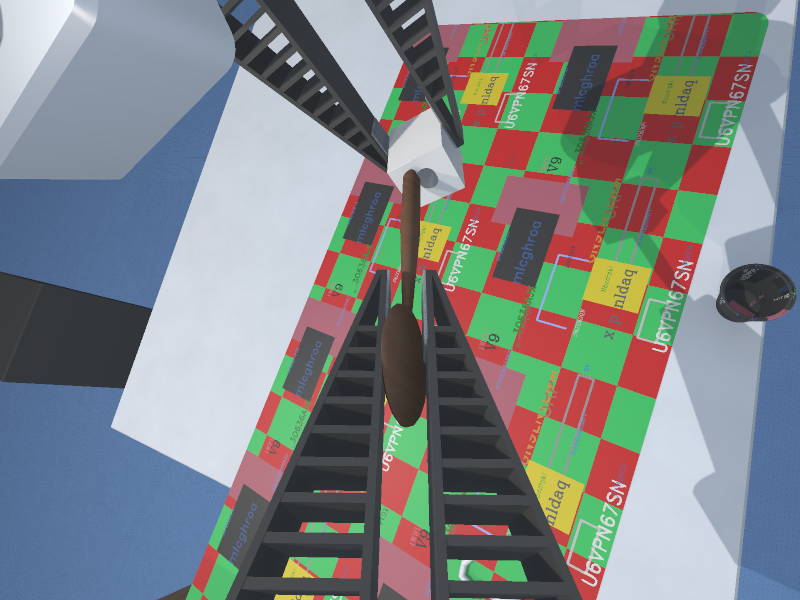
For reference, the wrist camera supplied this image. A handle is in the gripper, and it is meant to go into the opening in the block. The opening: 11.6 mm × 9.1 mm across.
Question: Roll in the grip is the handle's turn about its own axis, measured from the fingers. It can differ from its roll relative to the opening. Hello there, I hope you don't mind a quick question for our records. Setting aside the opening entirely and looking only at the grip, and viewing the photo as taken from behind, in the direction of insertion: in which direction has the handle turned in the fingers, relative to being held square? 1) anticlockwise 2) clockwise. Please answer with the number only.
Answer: 1
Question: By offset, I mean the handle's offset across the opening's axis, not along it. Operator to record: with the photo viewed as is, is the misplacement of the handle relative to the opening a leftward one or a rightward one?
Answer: Leftward
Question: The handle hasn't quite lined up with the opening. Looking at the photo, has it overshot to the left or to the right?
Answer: It has overshot to the left.
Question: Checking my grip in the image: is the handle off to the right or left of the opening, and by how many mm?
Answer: Left, 7.1 mm
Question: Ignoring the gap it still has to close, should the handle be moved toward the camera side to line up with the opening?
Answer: No
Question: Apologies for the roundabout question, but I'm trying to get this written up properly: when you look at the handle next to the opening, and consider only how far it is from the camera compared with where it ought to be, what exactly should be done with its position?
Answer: Move it farther from the camera
